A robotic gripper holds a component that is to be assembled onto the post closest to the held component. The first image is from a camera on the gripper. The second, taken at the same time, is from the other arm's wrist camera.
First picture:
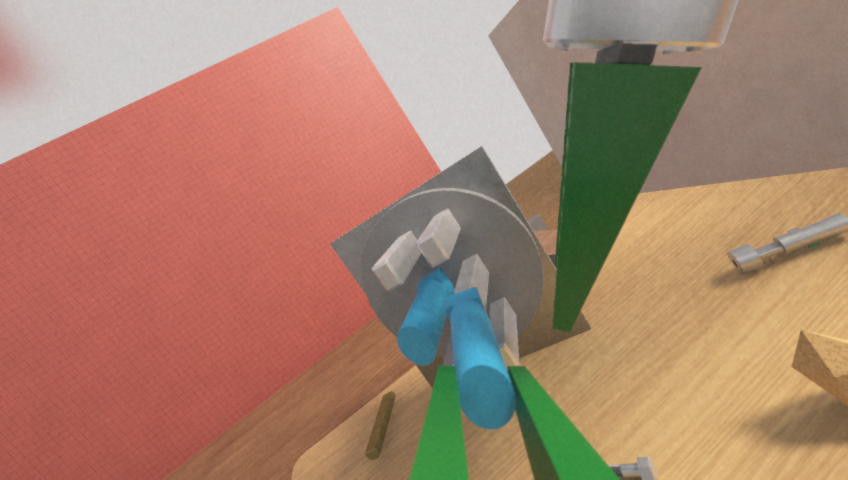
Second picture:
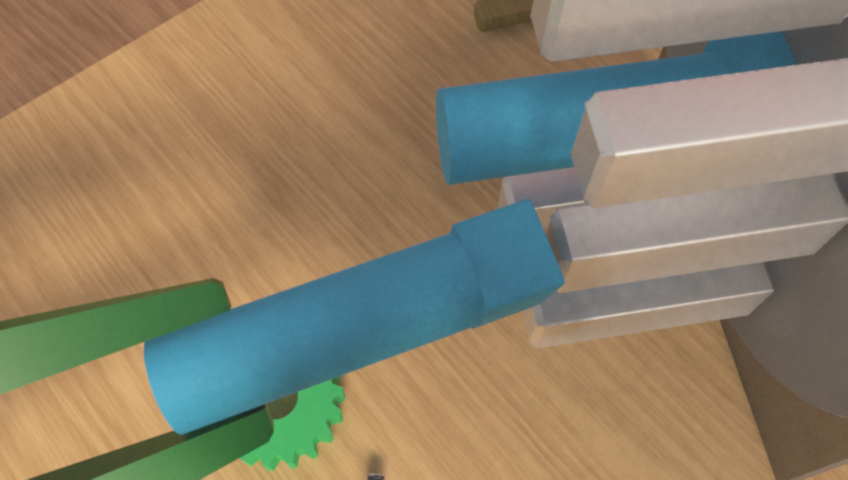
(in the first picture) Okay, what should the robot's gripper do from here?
Tilt the component's rear end 9° left and 8° away from the camera, pivoting on its leading end. Twist it 12° counterclockwise, as seen from its rear end. Shift the component 0.5 mm towards the camera. Then slide it straight on.
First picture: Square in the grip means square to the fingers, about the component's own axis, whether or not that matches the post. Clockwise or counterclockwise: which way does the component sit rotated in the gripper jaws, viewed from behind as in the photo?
Counterclockwise
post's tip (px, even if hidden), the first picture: (468, 307)
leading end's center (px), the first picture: (467, 310)
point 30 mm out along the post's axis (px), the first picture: (463, 333)
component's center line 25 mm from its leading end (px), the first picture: (471, 328)
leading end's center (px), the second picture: (535, 253)
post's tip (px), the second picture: (550, 253)
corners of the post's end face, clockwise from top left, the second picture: (550, 214), (562, 259), (551, 289), (540, 247)
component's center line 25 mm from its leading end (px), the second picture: (432, 290)
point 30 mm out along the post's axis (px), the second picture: (420, 272)
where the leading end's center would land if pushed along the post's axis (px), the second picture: (550, 251)
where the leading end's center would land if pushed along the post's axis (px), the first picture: (468, 307)
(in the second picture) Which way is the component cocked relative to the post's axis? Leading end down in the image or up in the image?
up
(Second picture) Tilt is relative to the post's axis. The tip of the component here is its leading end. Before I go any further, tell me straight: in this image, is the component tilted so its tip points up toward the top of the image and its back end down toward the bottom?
Yes
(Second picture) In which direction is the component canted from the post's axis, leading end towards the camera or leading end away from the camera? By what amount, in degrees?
5° away
